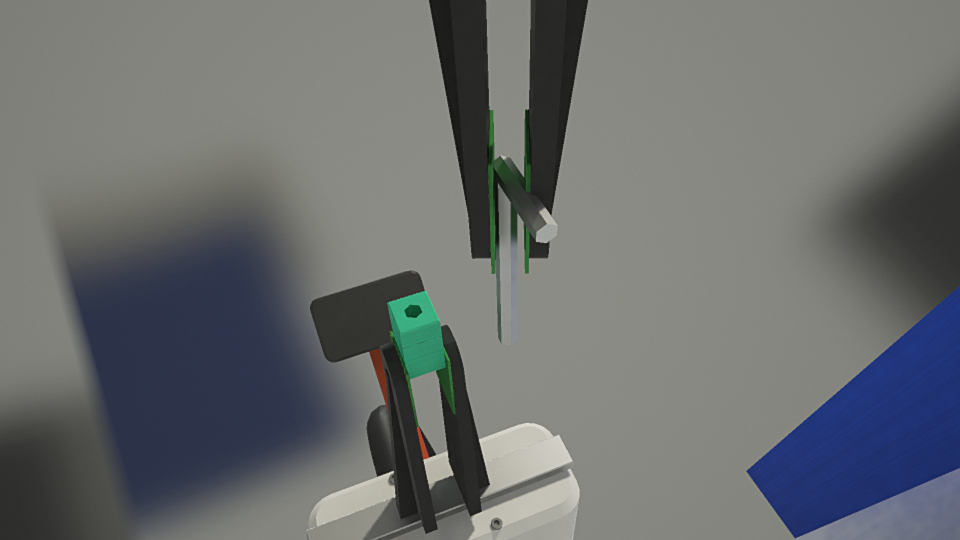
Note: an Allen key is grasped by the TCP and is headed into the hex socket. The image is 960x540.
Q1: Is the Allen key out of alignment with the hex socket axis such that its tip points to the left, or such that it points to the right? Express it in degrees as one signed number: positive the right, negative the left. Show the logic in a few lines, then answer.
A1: Tip at (507, 338)
50 mm back along its center line: (505, 199)
If it were straight, that would be at (505, 199)
The difference has a component of 0.0 px to the left
At about 4.57 px/mm, that's 0.0 / 4.57 = 0.0 mm
Its back end leans asin(0.0 / 50) = 0° that way
Answer: 0

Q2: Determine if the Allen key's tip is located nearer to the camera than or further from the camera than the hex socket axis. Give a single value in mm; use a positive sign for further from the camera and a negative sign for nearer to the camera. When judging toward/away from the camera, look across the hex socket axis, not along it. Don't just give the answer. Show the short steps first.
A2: Tip at (507, 338), hex socket at (413, 311)
Gap along the axis ≈ 10.2 mm
Pushed straight in, it lands at (507, 361)
Its miss has a component of 58.7 px nearer to the camera
Scale that way ≈ 2.74 px/mm
Offset = 58.7 / 2.74 = 21.4 mm
Answer: -21.4

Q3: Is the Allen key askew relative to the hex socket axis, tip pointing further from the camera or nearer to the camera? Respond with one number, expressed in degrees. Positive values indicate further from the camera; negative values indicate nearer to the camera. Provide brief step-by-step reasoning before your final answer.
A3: If it were straight, the Allen key would be seen about 37° from end-on
It's seen about 37° from end-on
Its back end leans 37 - 37 = 0°
Answer: 0

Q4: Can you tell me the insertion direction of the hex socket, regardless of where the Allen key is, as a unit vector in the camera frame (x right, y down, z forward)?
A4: [0.03, 0.68, 0.73]

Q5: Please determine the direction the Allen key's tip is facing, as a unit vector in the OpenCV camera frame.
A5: [0.03, 0.68, 0.73]

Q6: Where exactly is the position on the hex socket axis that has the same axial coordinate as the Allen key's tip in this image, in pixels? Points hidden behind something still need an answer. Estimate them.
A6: (409, 288)
